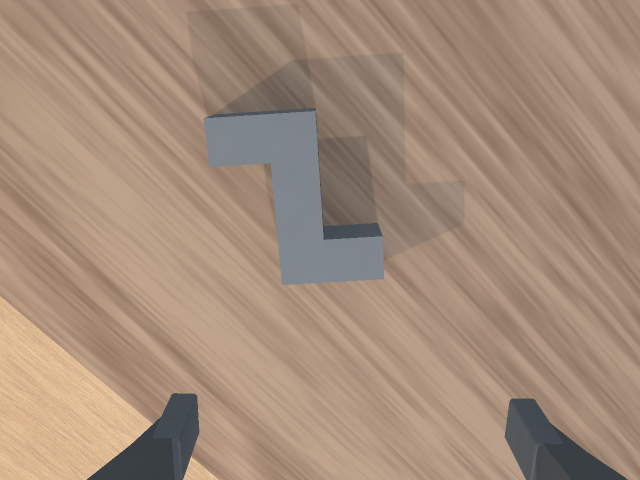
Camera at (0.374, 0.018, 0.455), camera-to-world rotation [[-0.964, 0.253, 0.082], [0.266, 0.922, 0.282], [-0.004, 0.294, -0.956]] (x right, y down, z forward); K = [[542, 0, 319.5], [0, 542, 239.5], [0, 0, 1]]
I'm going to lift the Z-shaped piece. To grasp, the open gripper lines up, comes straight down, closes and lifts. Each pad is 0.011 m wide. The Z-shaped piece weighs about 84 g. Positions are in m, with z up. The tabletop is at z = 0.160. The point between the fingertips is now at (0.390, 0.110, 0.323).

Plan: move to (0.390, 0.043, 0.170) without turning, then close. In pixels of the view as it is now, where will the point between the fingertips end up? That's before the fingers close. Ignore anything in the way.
(303, 131)

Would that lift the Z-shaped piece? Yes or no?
No
